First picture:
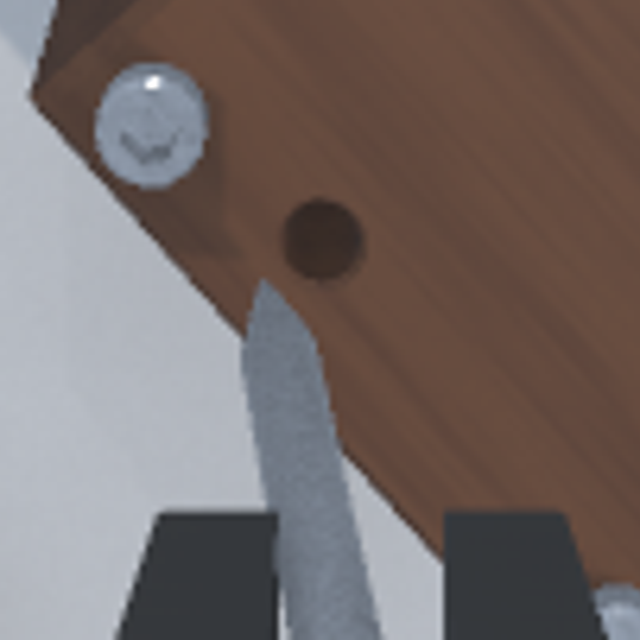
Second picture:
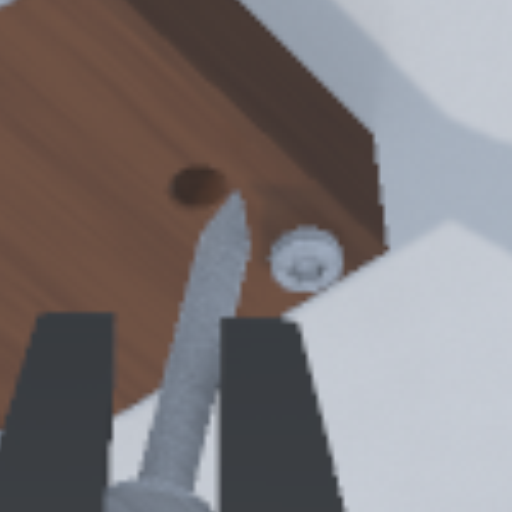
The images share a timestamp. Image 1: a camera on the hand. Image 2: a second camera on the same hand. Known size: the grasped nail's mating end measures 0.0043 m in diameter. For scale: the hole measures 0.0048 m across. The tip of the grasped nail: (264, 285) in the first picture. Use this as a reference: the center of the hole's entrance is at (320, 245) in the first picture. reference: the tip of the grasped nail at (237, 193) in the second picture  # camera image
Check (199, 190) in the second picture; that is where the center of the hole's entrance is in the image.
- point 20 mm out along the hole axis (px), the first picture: (304, 480)
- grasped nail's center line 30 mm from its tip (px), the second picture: (175, 442)
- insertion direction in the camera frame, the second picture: [-0.01, -0.73, 0.69]
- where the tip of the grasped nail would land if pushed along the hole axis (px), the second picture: (236, 179)
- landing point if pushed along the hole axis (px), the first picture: (266, 265)
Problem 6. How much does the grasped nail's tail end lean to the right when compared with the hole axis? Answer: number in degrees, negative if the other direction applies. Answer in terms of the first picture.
10.8
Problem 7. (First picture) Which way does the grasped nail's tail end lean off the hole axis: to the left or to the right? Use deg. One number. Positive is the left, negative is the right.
-10.8
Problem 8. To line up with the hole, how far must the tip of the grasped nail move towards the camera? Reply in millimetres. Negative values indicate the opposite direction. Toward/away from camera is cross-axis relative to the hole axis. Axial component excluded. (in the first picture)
1.6
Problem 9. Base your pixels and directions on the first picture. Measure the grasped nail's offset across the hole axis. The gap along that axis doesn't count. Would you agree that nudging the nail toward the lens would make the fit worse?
No
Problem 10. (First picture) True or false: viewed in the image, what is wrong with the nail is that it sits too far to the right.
False
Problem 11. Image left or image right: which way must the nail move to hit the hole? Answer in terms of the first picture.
Image right
